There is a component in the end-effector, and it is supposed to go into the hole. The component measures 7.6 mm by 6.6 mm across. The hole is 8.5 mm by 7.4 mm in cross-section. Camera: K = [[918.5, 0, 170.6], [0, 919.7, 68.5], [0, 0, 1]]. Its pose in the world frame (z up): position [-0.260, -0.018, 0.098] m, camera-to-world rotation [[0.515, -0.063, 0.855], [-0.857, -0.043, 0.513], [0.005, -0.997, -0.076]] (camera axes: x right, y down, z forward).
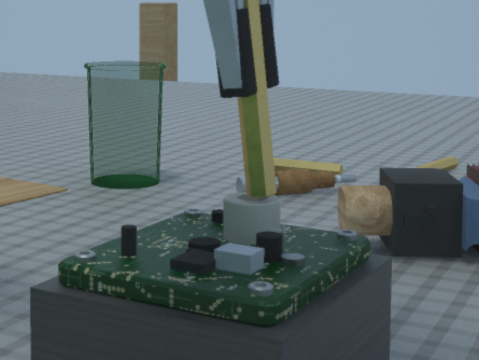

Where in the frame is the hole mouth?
[252, 197]

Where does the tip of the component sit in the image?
[261, 195]

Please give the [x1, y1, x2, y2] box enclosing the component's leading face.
[249, 192, 274, 197]

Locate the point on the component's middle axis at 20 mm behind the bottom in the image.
[254, 115]

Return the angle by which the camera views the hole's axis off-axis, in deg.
78

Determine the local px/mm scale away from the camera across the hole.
0.8

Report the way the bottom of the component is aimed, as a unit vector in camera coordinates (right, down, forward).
[0.10, 0.99, 0.07]

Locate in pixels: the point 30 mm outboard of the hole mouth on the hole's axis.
[253, 79]

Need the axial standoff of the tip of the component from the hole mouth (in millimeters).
1.5

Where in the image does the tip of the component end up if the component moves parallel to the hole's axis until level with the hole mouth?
[261, 201]

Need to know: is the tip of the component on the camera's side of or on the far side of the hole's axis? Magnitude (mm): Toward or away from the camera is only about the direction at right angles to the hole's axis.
3.8 mm to the camera's side

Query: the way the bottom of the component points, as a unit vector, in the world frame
[0.05, -0.09, -0.99]

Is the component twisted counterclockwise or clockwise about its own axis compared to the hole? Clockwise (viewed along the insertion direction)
Clockwise

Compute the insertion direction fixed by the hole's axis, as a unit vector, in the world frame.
[0.00, 0.00, -1.00]

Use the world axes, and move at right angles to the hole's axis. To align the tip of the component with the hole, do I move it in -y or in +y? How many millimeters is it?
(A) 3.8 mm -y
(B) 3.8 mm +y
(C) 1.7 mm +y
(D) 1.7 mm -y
B

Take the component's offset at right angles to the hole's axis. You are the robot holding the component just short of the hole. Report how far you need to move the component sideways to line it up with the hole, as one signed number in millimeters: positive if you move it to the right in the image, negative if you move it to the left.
-2.4 mm

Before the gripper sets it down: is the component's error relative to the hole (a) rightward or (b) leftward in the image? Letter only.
a

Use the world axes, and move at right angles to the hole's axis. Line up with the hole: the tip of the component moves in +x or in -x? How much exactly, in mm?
2.4 mm +x
